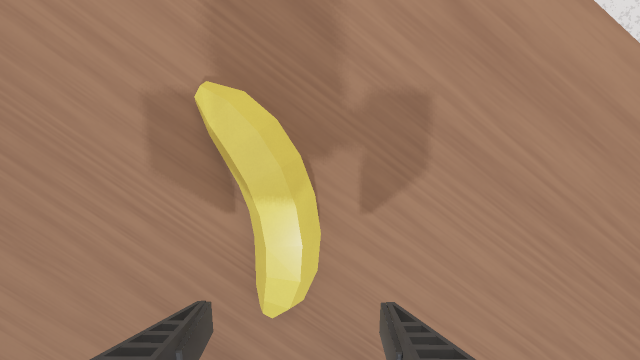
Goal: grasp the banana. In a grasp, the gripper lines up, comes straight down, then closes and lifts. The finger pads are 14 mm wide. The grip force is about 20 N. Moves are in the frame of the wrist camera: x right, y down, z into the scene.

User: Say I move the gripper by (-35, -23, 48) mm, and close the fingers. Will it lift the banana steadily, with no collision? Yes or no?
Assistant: No
